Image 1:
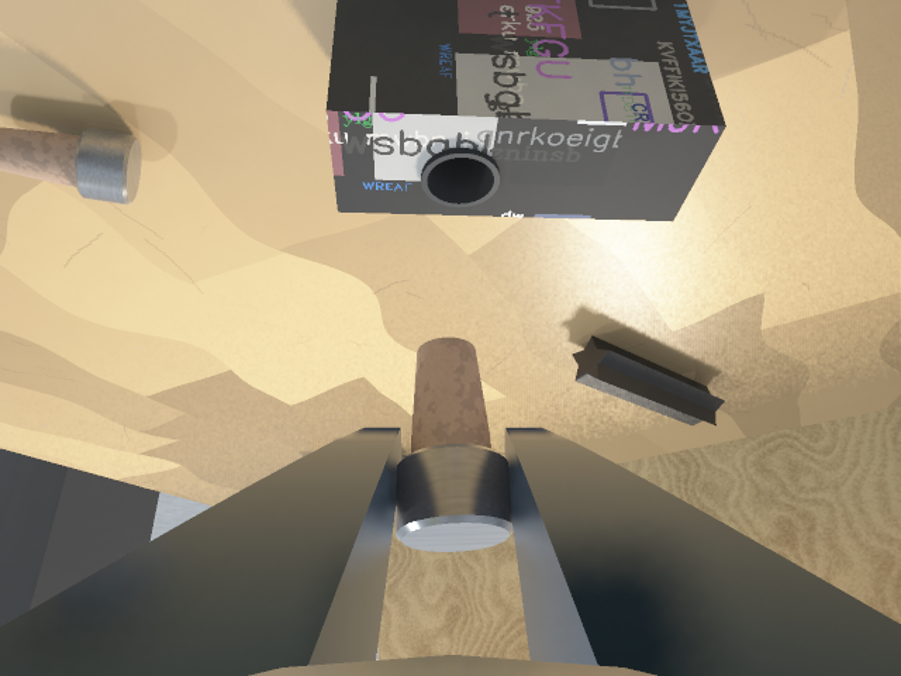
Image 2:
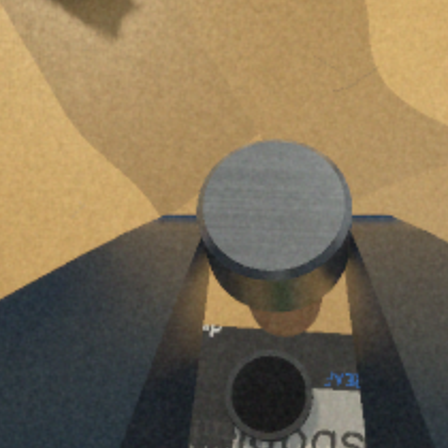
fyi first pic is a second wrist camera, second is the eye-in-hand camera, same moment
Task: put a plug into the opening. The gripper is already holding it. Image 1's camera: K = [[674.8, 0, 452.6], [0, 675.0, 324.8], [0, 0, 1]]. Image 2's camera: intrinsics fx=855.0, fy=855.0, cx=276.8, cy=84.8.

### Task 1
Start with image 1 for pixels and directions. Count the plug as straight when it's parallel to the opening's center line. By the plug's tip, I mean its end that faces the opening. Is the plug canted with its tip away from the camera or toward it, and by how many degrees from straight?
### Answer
Tip away from the camera, 2°

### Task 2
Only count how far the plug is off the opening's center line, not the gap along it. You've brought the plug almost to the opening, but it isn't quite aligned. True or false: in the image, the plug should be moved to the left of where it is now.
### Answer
False

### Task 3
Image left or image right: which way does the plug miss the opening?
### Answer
Image left

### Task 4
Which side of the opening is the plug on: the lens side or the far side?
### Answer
the far side

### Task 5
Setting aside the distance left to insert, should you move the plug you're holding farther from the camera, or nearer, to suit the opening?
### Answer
Nearer
